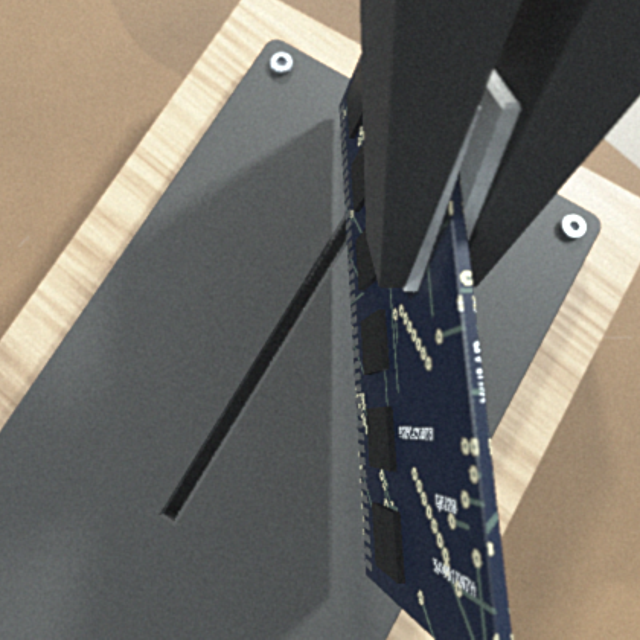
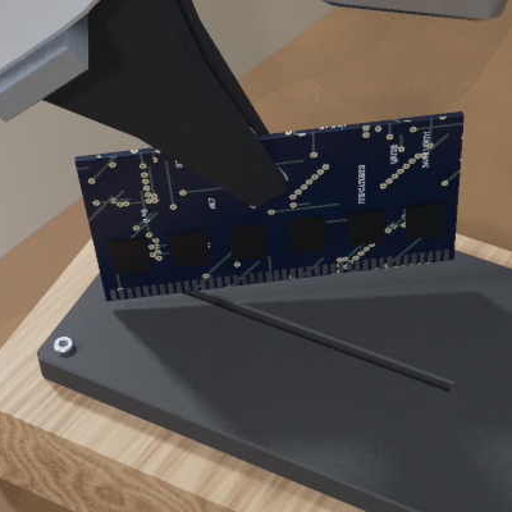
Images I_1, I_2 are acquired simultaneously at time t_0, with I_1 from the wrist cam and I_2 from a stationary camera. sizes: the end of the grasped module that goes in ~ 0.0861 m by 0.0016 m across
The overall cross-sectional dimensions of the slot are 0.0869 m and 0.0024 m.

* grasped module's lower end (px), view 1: (355,316)
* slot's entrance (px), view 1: (293,314)
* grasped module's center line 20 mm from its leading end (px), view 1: (388,292)
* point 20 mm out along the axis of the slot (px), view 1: (308,297)
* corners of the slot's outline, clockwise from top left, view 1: (395,137), (405,143), (178,515), (166,507)
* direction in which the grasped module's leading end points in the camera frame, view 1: [-0.02, 0.25, 0.97]
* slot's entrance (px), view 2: (281,324)
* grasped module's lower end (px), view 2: (280,278)
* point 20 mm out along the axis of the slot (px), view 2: (281,268)
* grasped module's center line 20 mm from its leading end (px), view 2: (275,219)
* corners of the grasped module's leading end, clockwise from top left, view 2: (114,296), (444,256), (445,261), (114,301)
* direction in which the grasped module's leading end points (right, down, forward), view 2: [0.07, 0.70, 0.71]
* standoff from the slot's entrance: 5 mm
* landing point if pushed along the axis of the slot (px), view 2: (280,291)
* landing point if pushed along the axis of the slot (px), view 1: (350,319)

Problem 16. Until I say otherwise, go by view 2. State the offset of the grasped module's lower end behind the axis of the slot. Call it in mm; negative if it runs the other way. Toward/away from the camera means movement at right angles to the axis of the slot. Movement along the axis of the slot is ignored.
11

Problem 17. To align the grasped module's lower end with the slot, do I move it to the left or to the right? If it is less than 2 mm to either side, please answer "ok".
ok

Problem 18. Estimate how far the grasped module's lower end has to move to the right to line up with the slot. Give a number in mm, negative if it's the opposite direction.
0

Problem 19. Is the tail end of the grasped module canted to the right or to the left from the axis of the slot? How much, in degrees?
3.2 deg left

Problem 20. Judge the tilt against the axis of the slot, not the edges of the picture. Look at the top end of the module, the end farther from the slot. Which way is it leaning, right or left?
Left

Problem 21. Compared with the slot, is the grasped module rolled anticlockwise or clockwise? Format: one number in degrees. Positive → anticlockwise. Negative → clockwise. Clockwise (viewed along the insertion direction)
32.4

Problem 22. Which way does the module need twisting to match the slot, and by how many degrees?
Clockwise, 32.4°

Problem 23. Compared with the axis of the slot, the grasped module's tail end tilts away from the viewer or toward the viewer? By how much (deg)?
1.5 deg away

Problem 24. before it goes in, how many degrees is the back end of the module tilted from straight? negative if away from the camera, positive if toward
-1.5°

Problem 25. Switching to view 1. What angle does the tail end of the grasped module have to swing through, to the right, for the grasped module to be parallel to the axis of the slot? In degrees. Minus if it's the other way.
-1.9

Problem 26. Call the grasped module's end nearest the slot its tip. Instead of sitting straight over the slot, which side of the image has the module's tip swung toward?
Left
